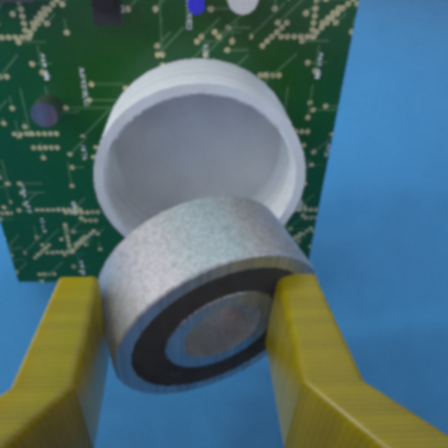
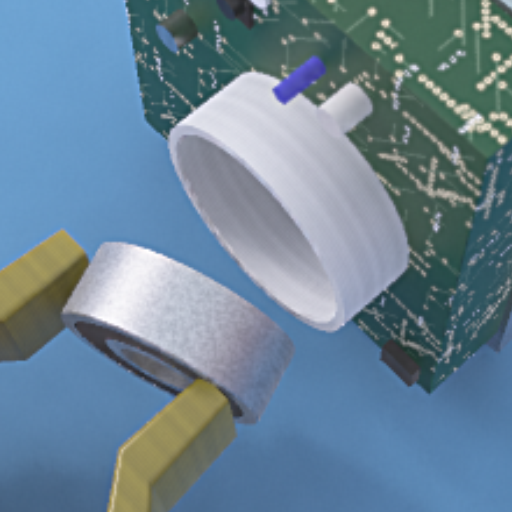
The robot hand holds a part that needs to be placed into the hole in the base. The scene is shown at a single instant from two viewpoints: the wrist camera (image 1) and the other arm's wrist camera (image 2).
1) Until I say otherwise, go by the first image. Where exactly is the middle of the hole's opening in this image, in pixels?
(200, 183)
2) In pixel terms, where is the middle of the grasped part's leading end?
(194, 270)
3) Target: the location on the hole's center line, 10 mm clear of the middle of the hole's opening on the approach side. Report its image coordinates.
(201, 212)
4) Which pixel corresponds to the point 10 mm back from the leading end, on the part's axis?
(214, 311)
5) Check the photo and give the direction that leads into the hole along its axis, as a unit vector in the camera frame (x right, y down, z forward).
[-0.02, -0.52, 0.85]
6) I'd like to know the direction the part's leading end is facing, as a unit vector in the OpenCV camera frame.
[-0.36, -0.59, 0.72]
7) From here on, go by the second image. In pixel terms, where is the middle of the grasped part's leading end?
(197, 300)
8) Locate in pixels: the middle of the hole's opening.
(254, 230)
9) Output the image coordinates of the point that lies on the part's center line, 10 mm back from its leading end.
(170, 349)
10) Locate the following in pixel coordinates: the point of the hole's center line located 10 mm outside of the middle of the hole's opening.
(210, 266)
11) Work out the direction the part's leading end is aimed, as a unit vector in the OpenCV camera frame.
[0.46, -0.84, 0.28]
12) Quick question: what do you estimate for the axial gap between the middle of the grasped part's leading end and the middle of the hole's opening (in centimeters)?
1.28 cm
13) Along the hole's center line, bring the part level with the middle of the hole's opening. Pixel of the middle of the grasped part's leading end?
(250, 256)
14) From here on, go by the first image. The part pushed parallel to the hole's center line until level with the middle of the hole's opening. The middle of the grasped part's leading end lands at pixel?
(193, 229)
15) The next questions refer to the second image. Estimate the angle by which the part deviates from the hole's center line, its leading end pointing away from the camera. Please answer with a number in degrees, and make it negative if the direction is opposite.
0
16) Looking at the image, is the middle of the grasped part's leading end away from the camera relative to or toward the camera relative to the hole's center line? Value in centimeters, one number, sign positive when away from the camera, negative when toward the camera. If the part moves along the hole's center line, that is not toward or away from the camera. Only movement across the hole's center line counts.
1.21
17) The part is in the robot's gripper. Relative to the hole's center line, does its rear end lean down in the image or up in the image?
Down
